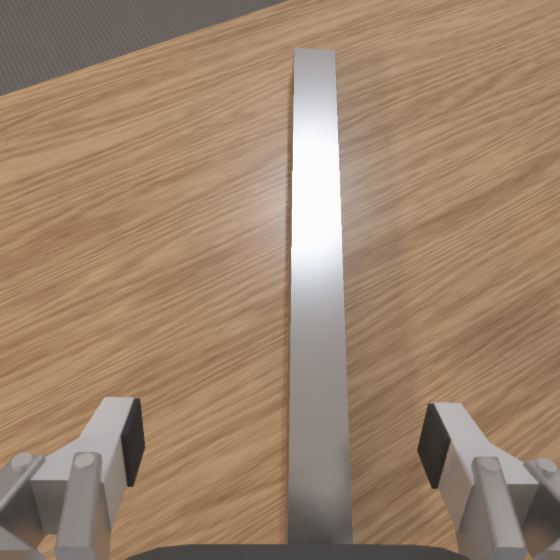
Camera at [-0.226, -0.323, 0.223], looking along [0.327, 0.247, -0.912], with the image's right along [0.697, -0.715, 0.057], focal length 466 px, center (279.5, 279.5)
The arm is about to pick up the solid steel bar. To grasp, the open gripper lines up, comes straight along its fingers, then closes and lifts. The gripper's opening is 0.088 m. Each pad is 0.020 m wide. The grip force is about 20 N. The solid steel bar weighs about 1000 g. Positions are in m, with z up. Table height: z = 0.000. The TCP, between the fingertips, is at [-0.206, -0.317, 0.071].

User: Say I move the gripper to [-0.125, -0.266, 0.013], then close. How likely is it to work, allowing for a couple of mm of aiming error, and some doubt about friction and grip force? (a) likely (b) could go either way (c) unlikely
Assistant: a

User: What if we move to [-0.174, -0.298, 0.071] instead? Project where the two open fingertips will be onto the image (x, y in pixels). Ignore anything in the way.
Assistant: [180, 312] and [431, 318]

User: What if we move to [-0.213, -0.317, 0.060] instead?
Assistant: [131, 443] and [398, 446]

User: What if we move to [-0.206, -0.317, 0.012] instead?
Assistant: [172, 440] and [376, 442]

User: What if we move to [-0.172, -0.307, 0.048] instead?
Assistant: [208, 346] and [433, 351]

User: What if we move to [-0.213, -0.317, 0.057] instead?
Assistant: [135, 443] and [396, 446]

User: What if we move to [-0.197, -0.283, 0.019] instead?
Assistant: [132, 366] and [333, 370]

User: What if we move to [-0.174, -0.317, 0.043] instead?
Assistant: [222, 372] and [445, 376]
